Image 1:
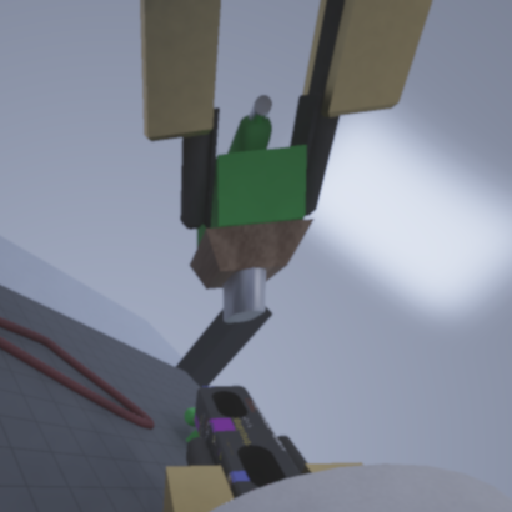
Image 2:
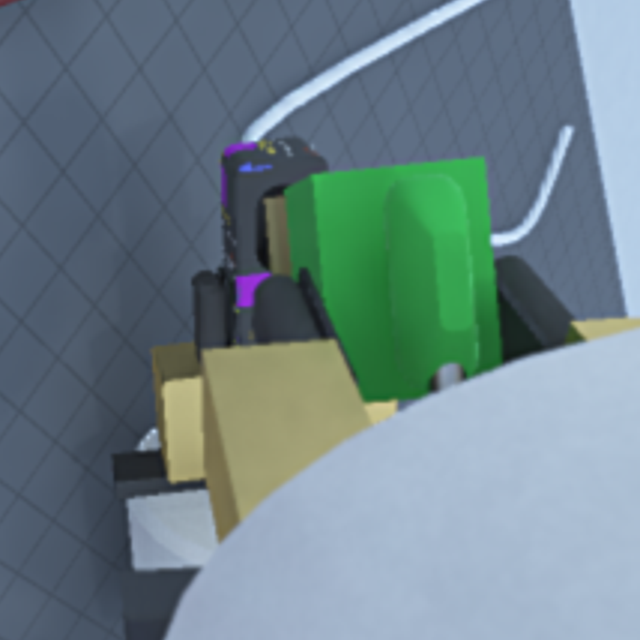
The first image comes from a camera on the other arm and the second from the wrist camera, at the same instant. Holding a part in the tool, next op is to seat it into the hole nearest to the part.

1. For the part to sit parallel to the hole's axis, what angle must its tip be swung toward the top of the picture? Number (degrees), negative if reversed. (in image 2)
26
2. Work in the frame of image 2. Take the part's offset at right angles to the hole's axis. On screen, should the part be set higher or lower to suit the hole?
lower
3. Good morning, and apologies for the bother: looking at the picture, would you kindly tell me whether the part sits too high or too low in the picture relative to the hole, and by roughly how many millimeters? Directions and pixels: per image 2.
Too high, by 2.1 mm
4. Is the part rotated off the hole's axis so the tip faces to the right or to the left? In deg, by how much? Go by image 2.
Right, 5°
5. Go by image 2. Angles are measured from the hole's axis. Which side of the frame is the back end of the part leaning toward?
Left
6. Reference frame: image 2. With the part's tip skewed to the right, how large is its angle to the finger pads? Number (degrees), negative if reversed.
-1
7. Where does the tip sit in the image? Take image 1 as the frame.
(243, 317)
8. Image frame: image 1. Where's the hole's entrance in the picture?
(229, 403)
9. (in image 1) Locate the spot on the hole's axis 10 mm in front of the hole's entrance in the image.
(233, 381)
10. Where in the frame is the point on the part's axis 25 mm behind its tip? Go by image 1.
(243, 240)
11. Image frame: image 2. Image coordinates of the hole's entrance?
(280, 229)
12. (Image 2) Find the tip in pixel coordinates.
(328, 284)
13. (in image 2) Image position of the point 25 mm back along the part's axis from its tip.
(370, 283)
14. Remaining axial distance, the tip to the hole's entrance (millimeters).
33.7 mm
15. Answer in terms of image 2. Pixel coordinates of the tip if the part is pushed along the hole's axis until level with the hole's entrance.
(280, 220)
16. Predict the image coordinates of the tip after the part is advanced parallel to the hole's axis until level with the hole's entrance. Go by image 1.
(227, 401)
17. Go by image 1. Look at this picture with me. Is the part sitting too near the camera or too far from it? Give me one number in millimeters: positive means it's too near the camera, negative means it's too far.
-2.0 mm
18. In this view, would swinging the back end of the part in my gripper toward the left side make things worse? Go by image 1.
Yes
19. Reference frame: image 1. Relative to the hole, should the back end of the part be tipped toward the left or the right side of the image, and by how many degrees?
Toward the right side, 11 degrees
